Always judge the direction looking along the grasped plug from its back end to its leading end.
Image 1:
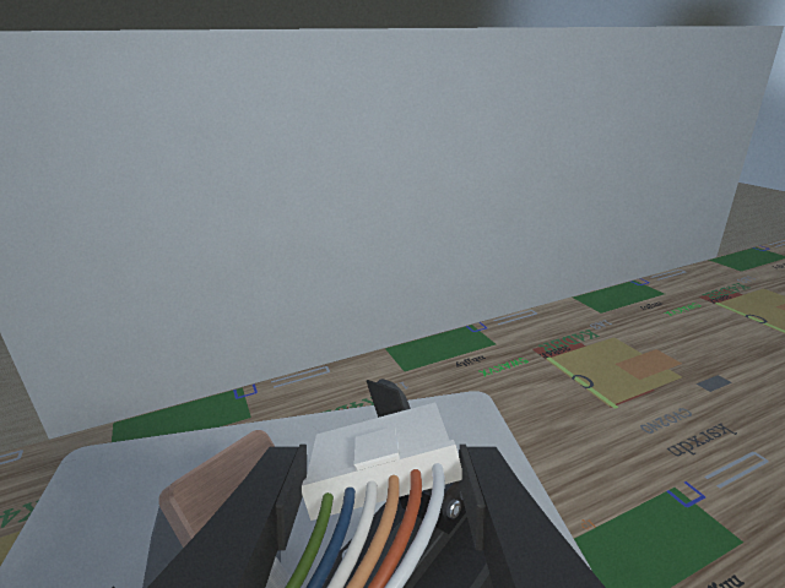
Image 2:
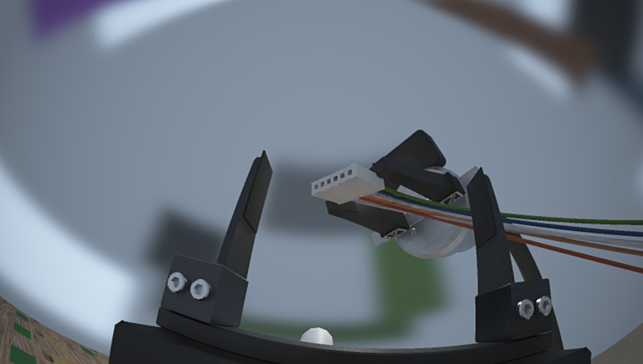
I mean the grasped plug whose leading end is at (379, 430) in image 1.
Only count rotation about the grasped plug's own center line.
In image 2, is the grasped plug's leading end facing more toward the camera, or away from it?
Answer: Toward
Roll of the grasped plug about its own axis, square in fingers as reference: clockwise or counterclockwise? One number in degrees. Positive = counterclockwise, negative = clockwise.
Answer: 14.7
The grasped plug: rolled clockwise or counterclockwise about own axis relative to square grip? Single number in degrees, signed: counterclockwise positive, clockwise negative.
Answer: 14.7
